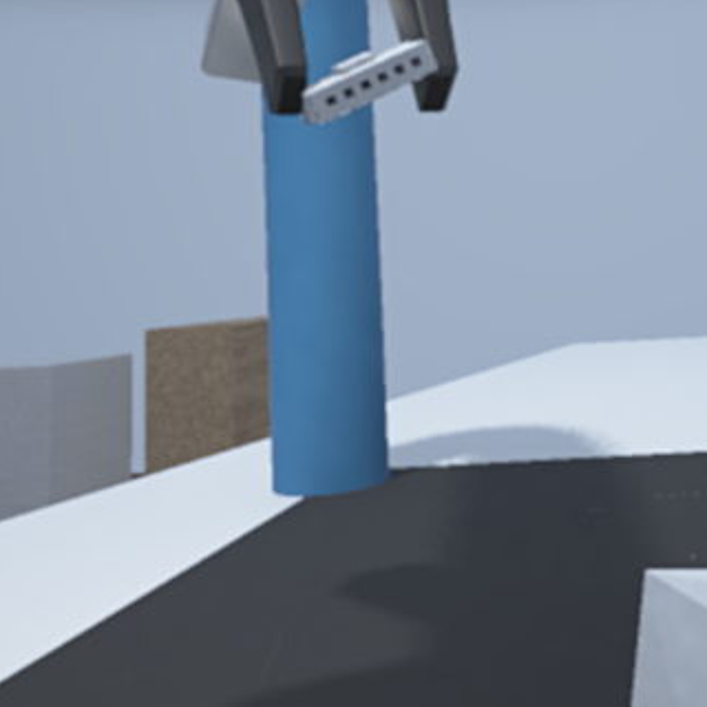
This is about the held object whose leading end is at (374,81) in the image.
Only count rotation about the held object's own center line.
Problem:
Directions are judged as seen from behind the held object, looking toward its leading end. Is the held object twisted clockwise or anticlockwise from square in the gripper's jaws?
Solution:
Clockwise

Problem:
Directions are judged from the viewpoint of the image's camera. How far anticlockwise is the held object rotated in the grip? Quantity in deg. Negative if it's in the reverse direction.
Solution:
+25

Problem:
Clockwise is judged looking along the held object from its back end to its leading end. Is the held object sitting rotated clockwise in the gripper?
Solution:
Yes
